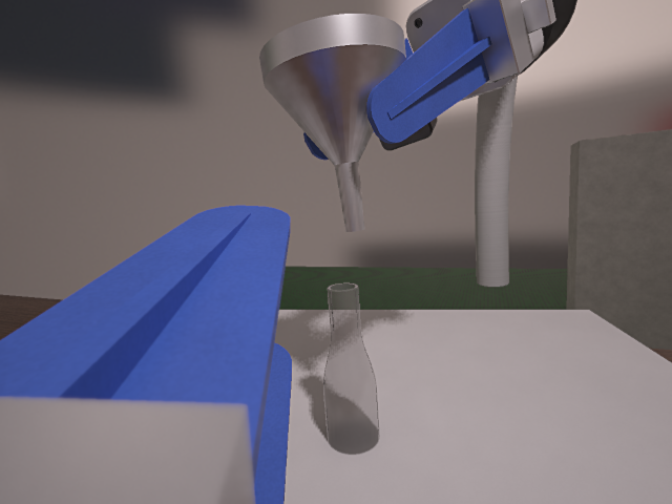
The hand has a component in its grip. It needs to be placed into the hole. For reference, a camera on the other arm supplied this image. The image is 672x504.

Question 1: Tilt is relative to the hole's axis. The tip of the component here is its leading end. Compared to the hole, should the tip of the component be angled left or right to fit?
Left.
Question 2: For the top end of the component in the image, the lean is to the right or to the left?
left
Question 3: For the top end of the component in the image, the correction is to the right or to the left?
right
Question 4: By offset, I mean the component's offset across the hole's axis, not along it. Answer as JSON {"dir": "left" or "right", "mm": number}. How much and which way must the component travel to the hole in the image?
{"dir": "left", "mm": 8.0}
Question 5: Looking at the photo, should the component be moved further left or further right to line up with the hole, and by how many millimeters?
Further left, 8.0 mm
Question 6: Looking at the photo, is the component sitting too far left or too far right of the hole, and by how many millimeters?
Too far right, 8.0 mm
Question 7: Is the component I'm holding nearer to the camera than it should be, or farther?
It's nearer than it should be.
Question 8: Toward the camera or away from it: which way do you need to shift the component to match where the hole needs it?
Away
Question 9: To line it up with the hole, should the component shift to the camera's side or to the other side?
the other side
